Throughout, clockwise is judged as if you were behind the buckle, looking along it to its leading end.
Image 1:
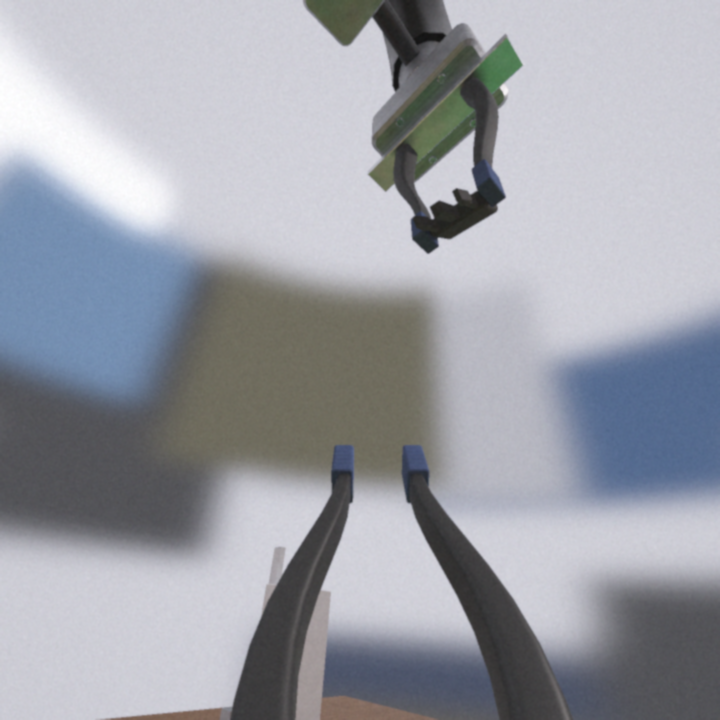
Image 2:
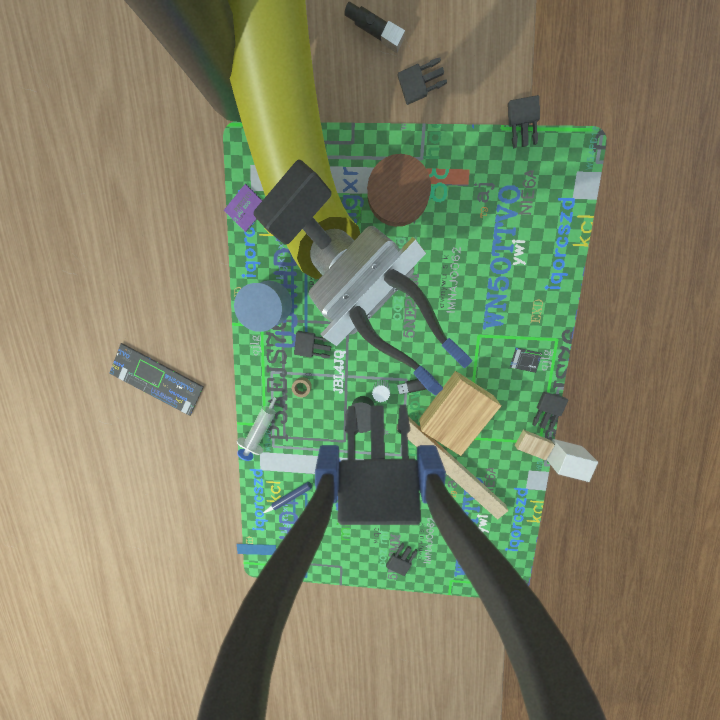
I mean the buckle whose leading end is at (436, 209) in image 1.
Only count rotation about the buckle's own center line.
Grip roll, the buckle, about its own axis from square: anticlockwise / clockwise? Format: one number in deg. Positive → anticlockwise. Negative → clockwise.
6
